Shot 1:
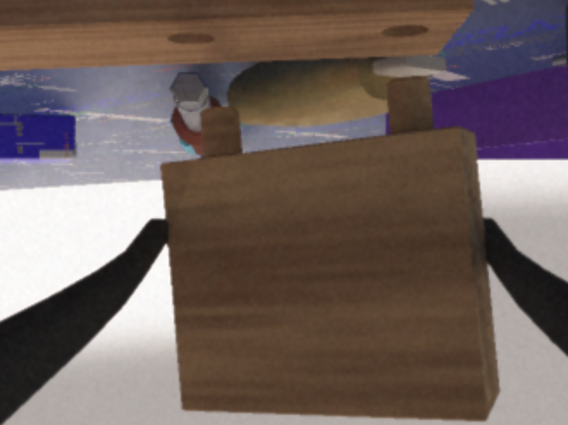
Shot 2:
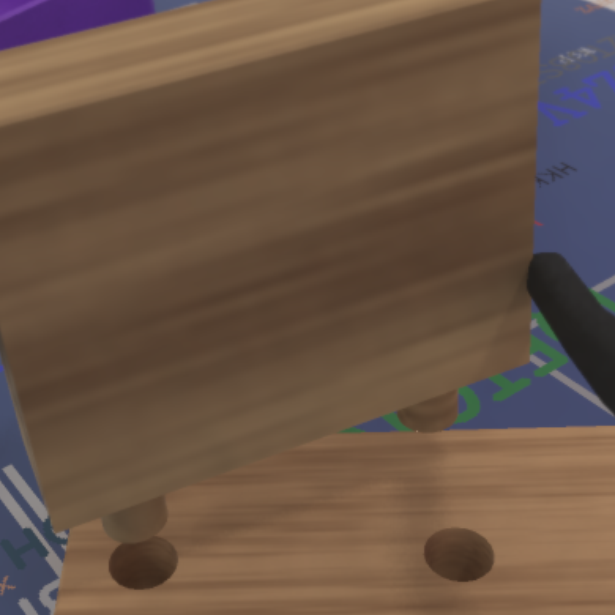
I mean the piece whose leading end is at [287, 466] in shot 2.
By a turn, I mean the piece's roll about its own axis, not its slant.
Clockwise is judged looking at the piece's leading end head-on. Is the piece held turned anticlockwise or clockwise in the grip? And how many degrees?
Clockwise, 22 degrees
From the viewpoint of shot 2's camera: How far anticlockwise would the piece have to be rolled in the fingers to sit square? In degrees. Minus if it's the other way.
-22
